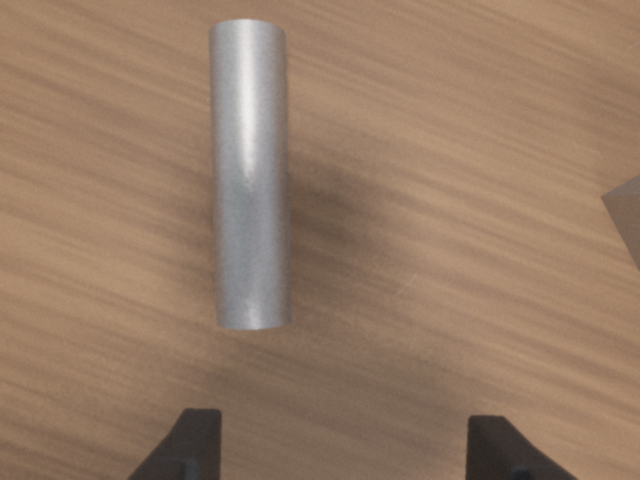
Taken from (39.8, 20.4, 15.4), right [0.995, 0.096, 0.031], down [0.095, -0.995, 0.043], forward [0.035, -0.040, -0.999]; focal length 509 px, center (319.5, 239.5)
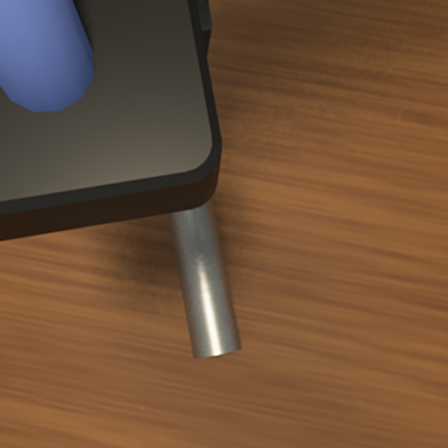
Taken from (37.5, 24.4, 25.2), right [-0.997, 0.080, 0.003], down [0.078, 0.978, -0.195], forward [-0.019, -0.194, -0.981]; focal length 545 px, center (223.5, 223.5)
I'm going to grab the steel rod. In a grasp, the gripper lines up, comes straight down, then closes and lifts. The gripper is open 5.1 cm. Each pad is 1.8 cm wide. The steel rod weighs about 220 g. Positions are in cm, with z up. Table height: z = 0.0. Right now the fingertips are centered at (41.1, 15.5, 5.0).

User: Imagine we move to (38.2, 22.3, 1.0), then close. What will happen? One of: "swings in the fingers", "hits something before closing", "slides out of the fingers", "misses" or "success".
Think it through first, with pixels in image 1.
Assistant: Open fingertips: (162, 141) and (345, 148)
Their height above the table: 1.0 cm
Way in: clear.
The fingers overlap it by 1.1 cm from their tips.
Width at the pads: 2.1 cm
Once gripped, the pads press on it head-on.
Weight: about 220 g
Center of mass: (250, 179), 1.0 cm horizontally from the middle of where it's gripped
The pads can hold that.
Answer: success
